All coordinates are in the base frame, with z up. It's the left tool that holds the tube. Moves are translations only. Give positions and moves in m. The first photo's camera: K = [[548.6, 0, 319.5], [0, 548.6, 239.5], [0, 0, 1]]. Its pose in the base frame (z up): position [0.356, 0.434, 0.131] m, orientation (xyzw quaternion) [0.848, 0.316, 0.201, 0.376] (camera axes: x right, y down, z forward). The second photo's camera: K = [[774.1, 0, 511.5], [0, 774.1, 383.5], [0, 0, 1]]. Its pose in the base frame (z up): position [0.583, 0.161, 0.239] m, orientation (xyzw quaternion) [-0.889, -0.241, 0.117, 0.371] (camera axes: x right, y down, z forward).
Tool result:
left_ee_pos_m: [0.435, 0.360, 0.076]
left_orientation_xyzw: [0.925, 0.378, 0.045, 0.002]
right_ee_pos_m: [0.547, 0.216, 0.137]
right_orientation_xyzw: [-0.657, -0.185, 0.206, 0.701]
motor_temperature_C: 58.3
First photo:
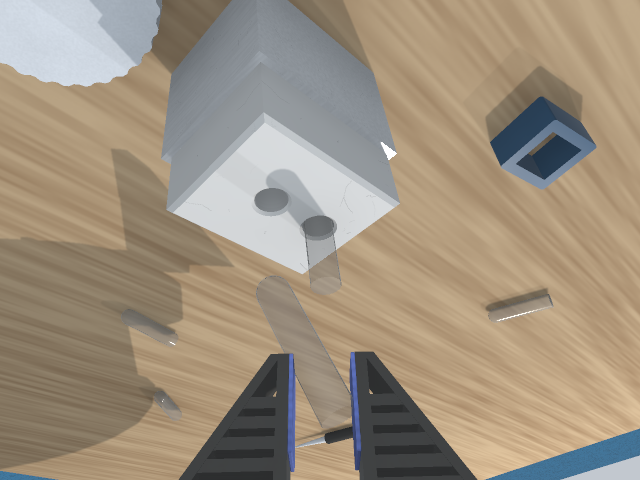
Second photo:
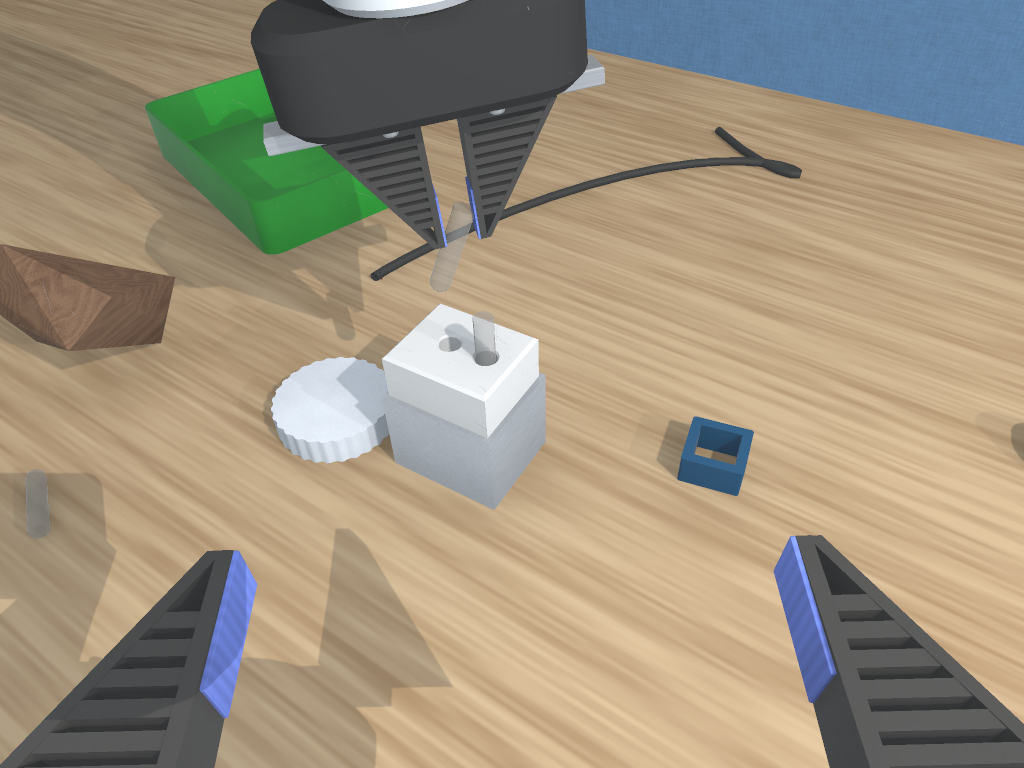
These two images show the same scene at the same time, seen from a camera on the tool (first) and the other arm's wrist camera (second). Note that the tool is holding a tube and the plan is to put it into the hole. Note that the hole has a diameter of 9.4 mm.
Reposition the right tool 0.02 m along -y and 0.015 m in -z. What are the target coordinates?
[0.547, 0.196, 0.122]
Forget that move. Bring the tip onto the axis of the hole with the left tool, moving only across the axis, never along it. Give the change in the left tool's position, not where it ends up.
[0.003, 0.000, 0.000]
